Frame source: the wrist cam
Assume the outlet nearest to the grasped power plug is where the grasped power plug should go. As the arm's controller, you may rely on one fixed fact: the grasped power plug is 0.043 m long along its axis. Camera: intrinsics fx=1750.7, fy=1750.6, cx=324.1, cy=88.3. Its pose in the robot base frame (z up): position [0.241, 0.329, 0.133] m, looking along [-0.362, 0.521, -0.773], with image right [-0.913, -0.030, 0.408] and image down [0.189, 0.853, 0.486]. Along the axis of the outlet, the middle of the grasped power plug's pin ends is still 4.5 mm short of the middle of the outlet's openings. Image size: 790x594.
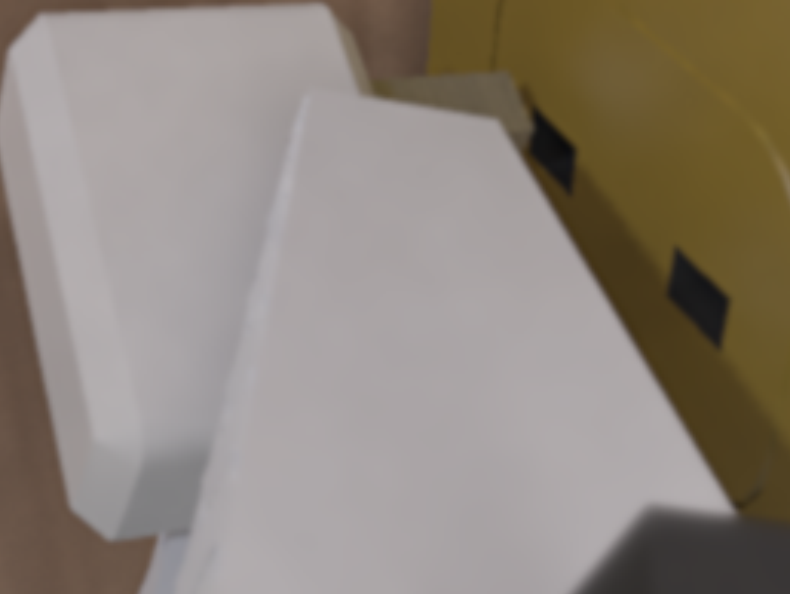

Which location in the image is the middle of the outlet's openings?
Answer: (620, 219)
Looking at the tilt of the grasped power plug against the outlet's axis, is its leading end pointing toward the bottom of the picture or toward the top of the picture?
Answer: Down
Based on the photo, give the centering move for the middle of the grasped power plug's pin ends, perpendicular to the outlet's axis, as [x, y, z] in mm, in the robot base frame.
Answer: [0.0, -0.1, 1.8]
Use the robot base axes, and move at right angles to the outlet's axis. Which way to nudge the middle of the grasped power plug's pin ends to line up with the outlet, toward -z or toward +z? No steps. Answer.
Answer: +z
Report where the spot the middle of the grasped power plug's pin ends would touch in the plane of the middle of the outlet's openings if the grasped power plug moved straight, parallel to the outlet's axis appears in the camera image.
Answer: (608, 208)
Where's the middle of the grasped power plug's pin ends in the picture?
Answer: (562, 220)
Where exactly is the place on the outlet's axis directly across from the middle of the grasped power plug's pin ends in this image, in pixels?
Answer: (573, 231)
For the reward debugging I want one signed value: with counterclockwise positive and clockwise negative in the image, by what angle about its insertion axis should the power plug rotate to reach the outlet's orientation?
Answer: 21°
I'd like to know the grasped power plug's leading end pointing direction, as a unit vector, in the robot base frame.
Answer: [-0.99, 0.12, 0.07]
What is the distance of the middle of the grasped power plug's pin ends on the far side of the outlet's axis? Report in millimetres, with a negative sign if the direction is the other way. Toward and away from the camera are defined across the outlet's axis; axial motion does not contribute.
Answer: 1.4
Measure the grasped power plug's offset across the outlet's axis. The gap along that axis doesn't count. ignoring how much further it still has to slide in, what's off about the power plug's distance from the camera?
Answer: it's too far
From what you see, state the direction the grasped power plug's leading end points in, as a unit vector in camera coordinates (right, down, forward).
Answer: [0.93, -0.05, 0.36]
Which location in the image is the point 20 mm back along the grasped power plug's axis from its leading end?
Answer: (334, 241)
